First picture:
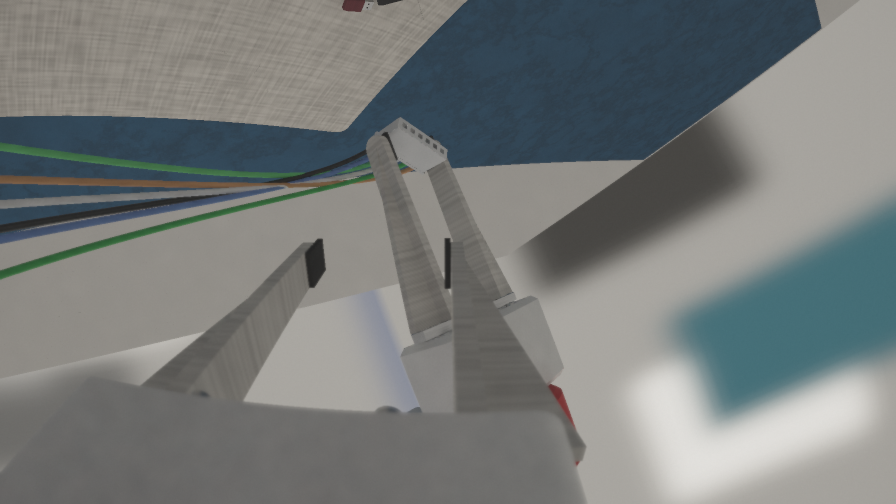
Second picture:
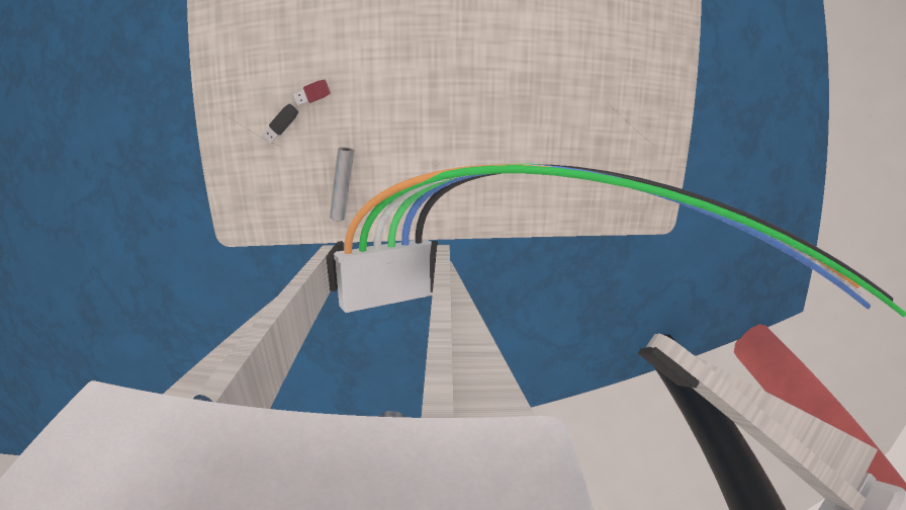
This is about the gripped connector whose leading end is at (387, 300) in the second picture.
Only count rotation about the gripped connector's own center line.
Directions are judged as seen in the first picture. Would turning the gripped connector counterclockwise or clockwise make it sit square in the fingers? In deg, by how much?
30.3 degrees counterclockwise
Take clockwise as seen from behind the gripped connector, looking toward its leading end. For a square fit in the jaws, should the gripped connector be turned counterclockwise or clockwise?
Clockwise
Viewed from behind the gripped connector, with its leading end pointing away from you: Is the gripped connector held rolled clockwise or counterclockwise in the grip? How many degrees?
30.3 degrees counterclockwise
